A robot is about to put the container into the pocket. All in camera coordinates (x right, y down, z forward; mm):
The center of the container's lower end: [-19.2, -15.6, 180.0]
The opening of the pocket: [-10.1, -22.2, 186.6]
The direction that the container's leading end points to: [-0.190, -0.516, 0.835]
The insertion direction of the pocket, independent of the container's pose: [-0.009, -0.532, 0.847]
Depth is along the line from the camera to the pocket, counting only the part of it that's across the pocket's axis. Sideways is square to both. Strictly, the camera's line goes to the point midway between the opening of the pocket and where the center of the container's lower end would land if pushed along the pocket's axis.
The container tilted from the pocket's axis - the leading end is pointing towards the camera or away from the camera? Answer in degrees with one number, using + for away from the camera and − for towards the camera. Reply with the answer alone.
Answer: 2
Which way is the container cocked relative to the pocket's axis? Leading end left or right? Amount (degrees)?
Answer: 10° left
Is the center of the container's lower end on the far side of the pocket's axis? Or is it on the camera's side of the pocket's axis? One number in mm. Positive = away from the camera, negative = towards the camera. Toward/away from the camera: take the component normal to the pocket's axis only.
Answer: 3.5
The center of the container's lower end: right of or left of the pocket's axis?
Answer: Left
